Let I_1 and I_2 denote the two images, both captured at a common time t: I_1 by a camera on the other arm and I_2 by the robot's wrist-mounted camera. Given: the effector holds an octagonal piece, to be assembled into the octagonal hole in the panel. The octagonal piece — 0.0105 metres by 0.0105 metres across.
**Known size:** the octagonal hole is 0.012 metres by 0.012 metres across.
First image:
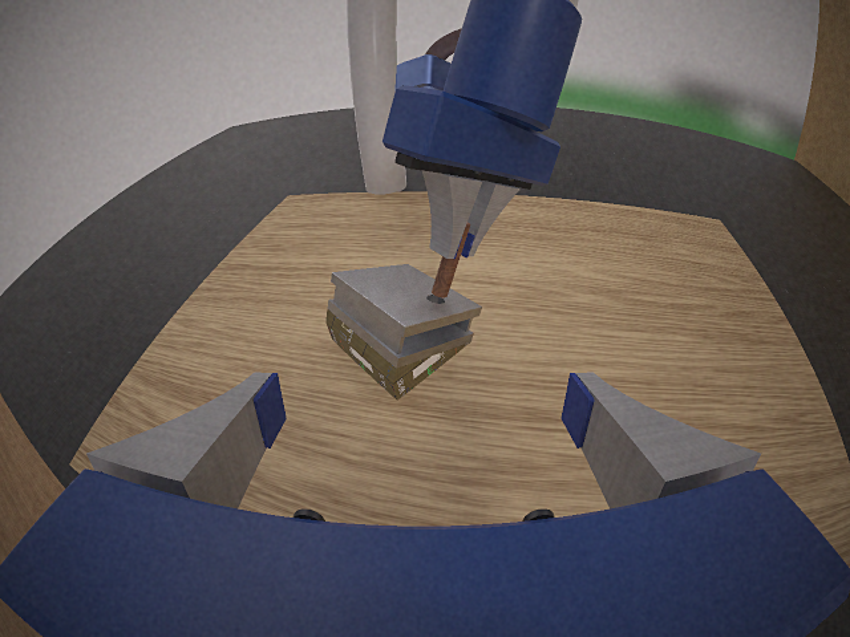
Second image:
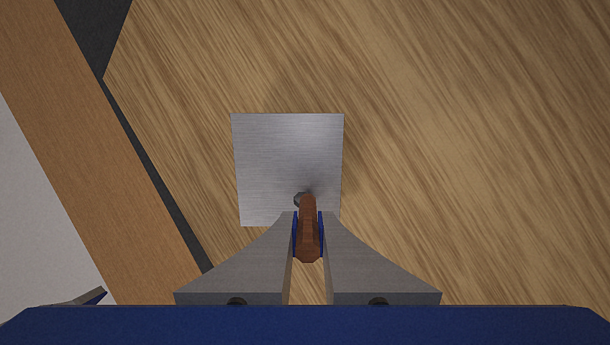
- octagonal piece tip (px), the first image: (439, 293)
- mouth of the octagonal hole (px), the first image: (435, 299)
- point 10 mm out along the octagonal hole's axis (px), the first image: (439, 285)
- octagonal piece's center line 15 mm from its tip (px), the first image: (445, 273)
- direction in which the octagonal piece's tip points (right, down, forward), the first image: [-0.26, 0.85, 0.45]
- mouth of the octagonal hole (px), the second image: (302, 200)
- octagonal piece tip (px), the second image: (307, 200)
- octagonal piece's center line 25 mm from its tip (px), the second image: (307, 220)
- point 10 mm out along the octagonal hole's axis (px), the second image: (302, 206)
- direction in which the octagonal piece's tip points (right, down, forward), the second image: [0.00, -0.31, 0.95]
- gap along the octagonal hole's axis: 3.0 mm
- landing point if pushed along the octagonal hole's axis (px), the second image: (307, 199)
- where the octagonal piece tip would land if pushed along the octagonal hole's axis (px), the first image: (438, 297)
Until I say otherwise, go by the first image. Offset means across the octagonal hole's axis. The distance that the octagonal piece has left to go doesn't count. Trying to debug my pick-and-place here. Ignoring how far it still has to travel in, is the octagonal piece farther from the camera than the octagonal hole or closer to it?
Farther
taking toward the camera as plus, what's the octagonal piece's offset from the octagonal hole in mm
-3.3 mm
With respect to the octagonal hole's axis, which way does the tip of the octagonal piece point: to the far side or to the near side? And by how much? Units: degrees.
2° to the far side
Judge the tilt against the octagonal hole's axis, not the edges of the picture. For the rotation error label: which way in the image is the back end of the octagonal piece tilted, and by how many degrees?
Right, 3°
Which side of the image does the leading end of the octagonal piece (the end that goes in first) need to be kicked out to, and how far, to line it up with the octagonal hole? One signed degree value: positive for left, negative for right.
-3°
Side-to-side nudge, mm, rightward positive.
-1.4 mm
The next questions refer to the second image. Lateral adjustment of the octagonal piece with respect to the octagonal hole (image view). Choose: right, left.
Left
